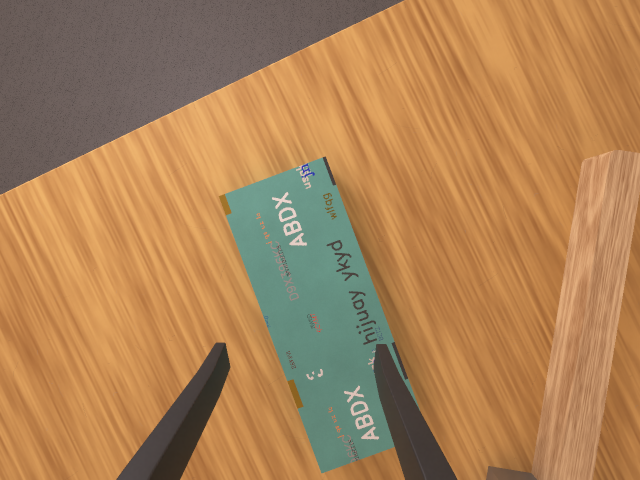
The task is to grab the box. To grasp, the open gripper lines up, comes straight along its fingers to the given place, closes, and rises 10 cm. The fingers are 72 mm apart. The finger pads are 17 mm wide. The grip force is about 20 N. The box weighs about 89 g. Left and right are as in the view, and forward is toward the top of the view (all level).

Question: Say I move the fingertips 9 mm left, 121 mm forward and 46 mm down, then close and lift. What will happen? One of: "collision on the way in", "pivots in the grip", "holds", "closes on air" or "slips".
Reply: closes on air
